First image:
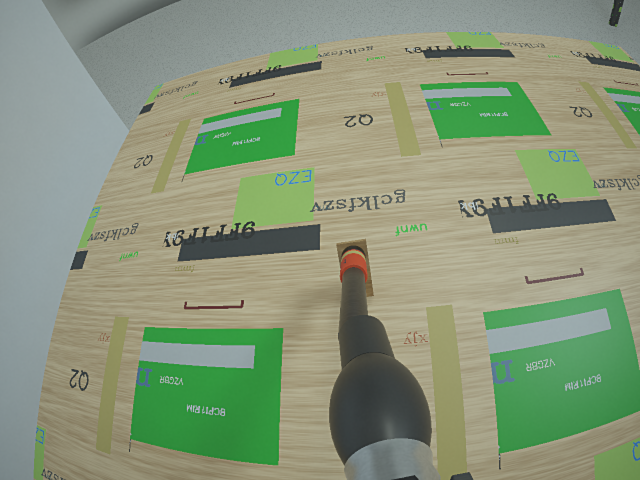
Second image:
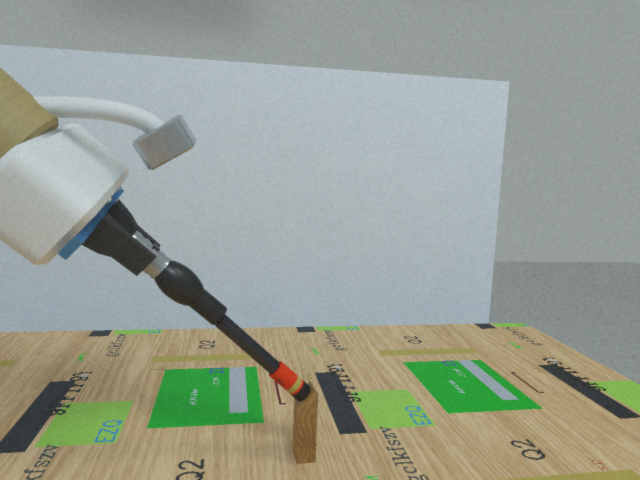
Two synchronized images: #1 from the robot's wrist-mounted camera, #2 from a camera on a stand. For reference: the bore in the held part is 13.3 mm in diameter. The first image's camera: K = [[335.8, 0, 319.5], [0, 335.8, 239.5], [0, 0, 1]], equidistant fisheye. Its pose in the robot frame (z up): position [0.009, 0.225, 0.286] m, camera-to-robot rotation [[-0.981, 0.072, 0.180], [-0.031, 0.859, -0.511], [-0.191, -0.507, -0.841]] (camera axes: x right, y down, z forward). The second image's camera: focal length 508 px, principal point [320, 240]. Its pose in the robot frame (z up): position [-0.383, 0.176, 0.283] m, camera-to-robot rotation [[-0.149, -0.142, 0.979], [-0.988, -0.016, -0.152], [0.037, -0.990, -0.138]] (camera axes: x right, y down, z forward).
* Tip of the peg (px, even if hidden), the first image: [353, 338]
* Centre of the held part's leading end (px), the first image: [362, 335]
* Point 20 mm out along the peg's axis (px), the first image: [353, 369]
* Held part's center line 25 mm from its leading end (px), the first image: [370, 376]
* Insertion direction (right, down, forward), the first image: [0.09, -0.27, 0.96]
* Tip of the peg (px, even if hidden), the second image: [219, 319]
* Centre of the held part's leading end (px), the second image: [219, 316]
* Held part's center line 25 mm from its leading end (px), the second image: [195, 296]
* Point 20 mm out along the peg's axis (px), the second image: [200, 302]
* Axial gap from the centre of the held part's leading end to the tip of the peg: 2.4 mm
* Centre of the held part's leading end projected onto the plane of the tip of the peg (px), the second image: [221, 318]
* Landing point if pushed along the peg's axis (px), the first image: [362, 331]
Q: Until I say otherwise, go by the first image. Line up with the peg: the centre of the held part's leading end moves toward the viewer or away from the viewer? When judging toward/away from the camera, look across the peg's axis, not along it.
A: Away
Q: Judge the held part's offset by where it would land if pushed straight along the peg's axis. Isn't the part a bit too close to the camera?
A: Yes
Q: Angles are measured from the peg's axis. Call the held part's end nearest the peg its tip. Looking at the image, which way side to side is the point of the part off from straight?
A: Left
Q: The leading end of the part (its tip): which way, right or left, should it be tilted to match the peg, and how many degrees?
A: Right, 5°
